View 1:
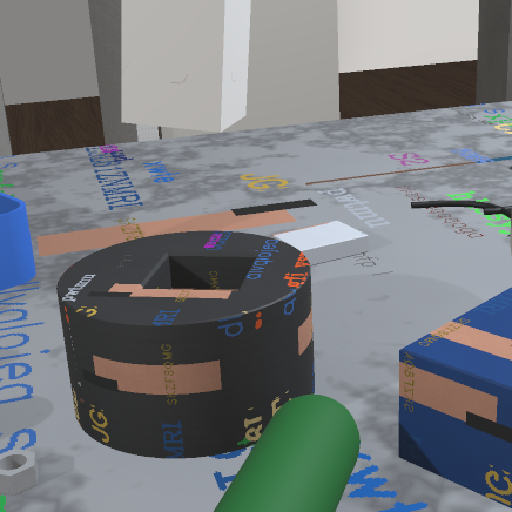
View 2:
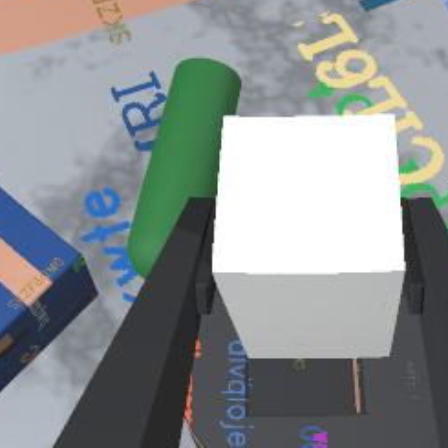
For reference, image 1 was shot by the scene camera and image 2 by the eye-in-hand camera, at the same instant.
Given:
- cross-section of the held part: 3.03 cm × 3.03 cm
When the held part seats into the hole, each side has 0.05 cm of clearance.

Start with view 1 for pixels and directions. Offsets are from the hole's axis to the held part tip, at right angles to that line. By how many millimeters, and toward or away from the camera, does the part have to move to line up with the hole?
1.3 mm away from the camera.
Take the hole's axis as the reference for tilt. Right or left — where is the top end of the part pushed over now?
It is pushed over to the right.
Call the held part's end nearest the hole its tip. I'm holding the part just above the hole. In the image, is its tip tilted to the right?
No
